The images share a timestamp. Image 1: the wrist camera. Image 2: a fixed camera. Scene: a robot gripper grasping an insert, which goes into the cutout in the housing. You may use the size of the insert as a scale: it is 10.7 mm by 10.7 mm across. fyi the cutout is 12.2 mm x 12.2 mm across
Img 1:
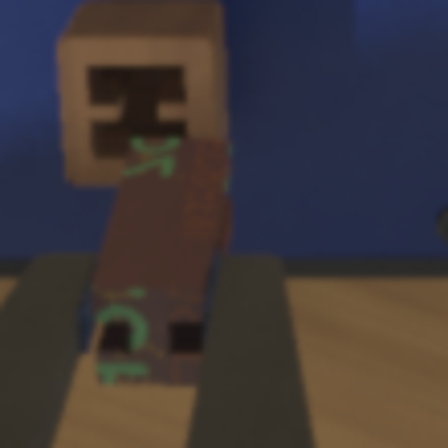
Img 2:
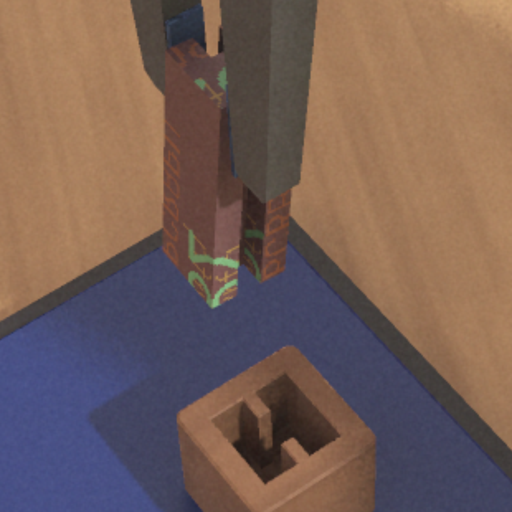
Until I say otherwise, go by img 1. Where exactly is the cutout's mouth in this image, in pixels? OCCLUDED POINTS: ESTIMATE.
(138,113)
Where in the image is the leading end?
(183,183)
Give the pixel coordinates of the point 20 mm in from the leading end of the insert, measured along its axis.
(164,267)
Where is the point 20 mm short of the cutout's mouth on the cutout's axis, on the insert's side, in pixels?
(119,166)
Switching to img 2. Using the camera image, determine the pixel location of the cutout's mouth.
(275,426)
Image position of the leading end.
(223,260)
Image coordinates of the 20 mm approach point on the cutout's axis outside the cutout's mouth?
(270,339)
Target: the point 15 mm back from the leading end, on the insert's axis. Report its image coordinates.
(227,178)
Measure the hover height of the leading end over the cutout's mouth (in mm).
28.2 mm
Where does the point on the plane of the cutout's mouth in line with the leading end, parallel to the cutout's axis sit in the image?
(233,389)
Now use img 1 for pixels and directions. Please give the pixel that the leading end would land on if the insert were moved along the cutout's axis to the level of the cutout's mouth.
(202,105)
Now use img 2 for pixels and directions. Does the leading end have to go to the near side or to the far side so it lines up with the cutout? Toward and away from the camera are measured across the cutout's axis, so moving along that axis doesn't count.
Near side
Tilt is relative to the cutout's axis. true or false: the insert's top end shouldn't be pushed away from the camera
true
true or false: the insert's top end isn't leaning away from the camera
false
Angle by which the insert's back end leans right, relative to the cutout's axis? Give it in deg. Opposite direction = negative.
+5
